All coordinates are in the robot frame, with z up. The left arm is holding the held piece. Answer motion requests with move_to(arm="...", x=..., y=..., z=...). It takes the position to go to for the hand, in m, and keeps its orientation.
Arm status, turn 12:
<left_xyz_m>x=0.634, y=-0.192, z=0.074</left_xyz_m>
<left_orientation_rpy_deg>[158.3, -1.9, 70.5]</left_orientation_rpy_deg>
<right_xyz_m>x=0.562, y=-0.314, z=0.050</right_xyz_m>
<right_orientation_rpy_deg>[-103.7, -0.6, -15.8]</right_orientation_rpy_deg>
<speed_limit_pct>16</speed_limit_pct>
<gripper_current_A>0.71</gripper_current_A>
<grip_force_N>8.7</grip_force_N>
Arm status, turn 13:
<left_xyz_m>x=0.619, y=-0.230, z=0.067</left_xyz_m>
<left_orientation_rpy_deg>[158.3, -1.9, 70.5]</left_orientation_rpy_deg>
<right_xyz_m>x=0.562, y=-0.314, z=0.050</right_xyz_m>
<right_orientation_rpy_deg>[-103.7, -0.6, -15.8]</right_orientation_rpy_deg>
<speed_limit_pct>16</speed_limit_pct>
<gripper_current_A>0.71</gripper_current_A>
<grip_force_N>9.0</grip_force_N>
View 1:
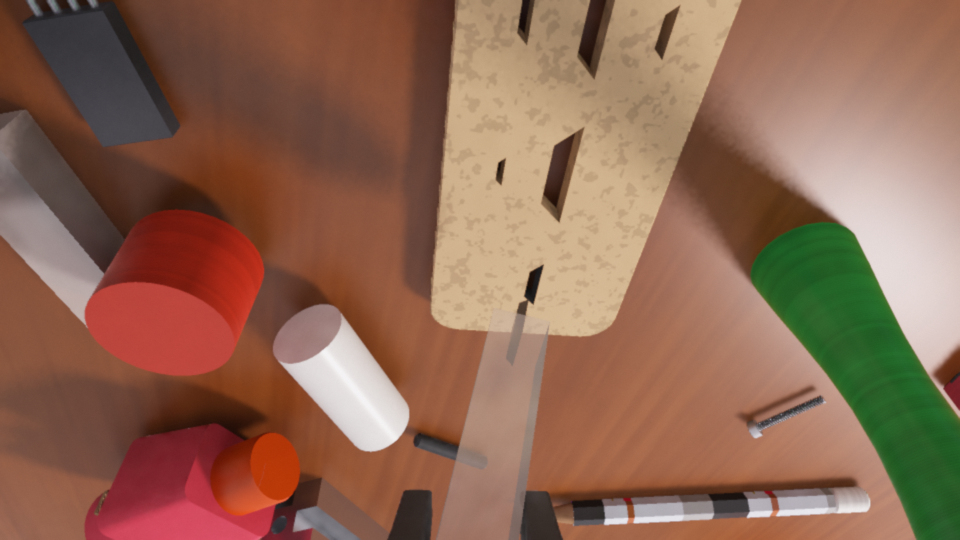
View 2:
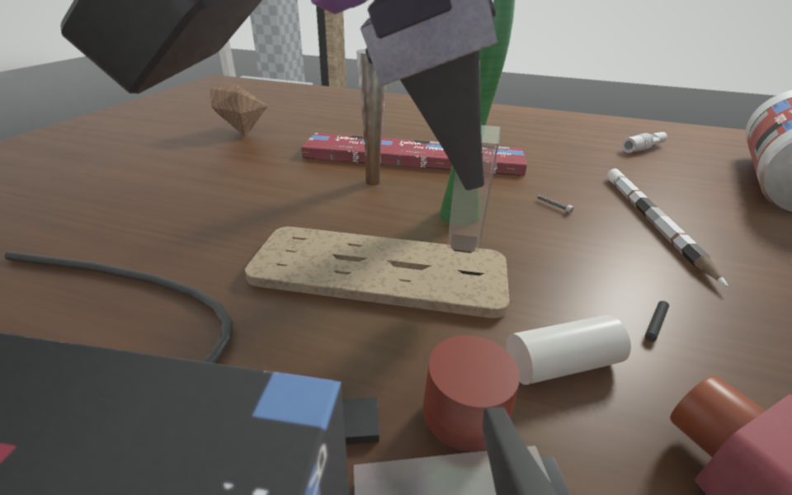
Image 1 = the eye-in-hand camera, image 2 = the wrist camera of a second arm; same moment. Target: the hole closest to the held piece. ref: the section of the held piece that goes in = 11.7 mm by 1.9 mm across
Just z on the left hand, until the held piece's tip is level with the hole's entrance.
move_to(arm="left", x=0.619, y=-0.230, z=0.050)
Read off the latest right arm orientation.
[-103.7, -0.6, -15.8]
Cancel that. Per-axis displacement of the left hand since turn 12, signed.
x=-0.015, y=-0.038, z=-0.007
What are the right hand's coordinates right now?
x=0.562, y=-0.314, z=0.050
